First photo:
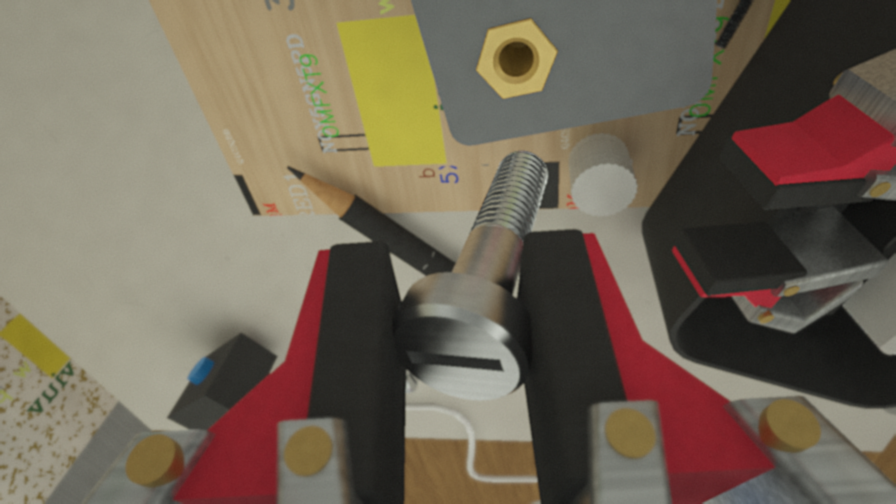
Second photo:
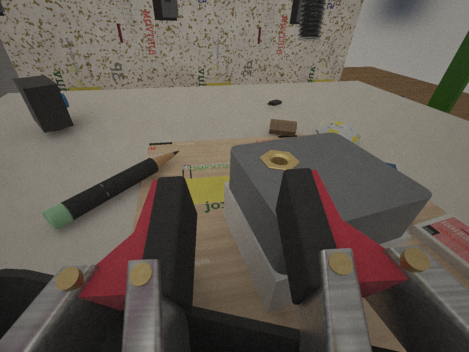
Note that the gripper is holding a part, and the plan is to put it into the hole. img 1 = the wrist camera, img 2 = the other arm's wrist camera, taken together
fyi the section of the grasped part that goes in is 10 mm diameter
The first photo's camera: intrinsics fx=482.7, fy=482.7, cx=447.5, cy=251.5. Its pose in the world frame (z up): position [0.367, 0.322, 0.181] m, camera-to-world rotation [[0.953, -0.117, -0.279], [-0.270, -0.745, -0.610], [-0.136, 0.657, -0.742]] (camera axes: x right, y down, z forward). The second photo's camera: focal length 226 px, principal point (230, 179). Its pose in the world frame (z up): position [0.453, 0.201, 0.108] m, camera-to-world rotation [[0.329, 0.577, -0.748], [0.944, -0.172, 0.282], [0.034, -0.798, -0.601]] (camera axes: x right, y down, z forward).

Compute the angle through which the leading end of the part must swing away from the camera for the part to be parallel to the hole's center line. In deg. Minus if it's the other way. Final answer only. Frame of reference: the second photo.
+9
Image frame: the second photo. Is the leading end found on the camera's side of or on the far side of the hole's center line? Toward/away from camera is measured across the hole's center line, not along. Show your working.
The second photo: leading end at (308, 39), hole at (279, 159)
The first photo: leading end at (523, 171), hole at (515, 61)
Let g be the gap along the axis, d the offset away from the second photo's camera, and s the offset to the right in the second photo
s ≈ 2.4 mm
In the second photo it looks 52.7 mm out along the axis: 0.86 g + 0.51 d - 0.01 s = 52.7
In the first photo it looks 3.3 mm across the axis (right is positive): -0.94 d + 0.34 s = 3.3
Solving: g = 62.9 mm, d = -2.6 mm
Final answer: Camera's side
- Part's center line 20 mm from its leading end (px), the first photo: (500, 235)
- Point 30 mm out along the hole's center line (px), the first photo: (512, 105)
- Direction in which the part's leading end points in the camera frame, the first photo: [0.30, -0.65, 0.70]
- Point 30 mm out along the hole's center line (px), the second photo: (289, 111)
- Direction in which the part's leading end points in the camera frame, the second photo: [0.00, 0.89, 0.46]
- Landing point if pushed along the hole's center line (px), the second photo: (283, 161)
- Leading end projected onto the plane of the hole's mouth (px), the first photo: (527, 57)
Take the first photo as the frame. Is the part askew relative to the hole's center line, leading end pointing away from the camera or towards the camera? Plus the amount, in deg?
1 degree towards
